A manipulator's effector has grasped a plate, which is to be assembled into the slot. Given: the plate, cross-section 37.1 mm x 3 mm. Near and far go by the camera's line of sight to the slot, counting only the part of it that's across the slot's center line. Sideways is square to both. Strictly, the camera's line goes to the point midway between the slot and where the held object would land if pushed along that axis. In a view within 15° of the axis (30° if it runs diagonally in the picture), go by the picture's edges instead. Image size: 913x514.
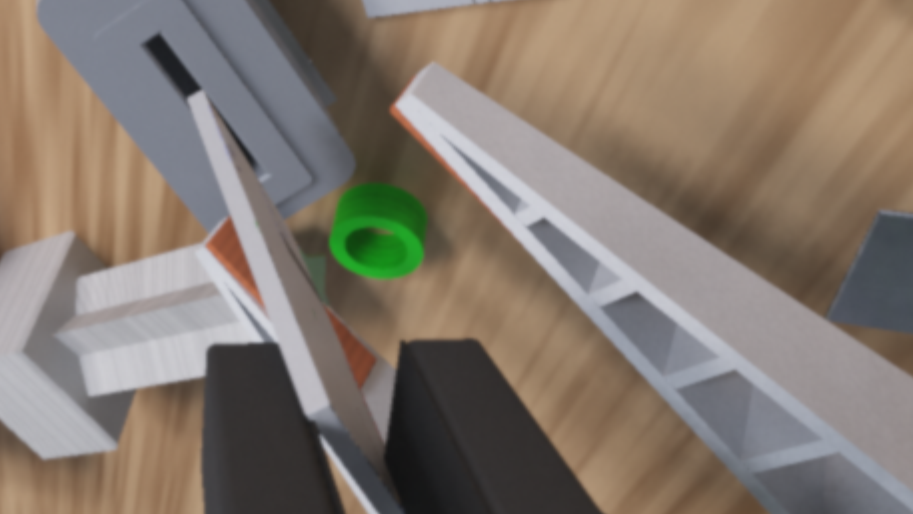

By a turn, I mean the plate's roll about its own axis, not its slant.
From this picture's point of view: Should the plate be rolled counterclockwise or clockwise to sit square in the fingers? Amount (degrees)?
30° clockwise

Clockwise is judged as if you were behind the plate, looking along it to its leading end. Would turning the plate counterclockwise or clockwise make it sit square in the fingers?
clockwise

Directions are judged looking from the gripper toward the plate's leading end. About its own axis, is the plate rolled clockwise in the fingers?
no

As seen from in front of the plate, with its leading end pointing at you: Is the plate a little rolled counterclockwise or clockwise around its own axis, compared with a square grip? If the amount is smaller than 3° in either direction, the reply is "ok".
clockwise

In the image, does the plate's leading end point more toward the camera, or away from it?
away
